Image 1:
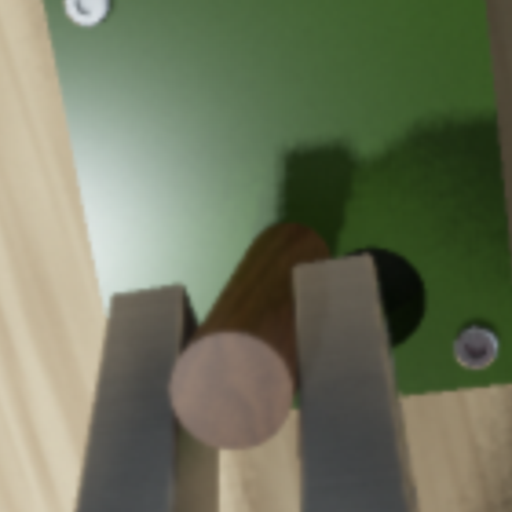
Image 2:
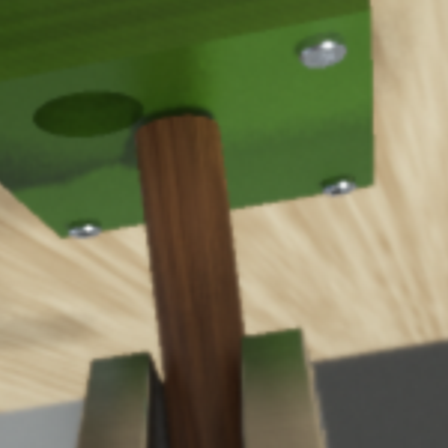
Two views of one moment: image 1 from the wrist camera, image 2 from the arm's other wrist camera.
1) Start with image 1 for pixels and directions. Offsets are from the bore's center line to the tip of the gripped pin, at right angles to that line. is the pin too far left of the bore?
yes
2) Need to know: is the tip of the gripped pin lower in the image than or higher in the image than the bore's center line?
Higher
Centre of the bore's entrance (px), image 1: x=372, y=300
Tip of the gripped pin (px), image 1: x=288, y=265
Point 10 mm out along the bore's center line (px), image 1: x=369, y=321
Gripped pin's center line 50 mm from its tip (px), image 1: x=232, y=390
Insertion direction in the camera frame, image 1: [0.12, -0.31, 0.94]
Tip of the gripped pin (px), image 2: x=177, y=133
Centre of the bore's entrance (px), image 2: x=88, y=115
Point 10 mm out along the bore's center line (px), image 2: x=98, y=196
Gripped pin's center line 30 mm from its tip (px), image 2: x=206, y=371
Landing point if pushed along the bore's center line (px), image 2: x=175, y=120
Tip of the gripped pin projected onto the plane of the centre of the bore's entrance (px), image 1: x=289, y=262
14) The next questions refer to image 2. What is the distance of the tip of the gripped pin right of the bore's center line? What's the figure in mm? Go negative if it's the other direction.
+10.4
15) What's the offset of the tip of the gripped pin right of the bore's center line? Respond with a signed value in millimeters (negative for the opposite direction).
+10.4
